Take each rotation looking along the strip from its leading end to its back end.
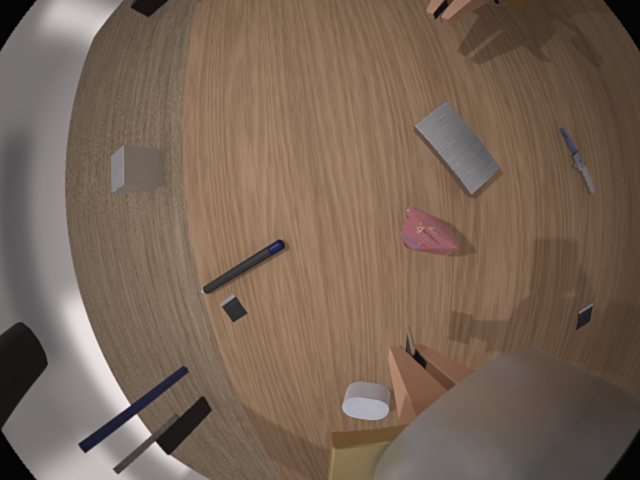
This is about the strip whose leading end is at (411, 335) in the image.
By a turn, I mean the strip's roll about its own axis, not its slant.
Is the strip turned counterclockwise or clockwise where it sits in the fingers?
Clockwise

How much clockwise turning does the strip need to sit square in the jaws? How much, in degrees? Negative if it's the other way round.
-17
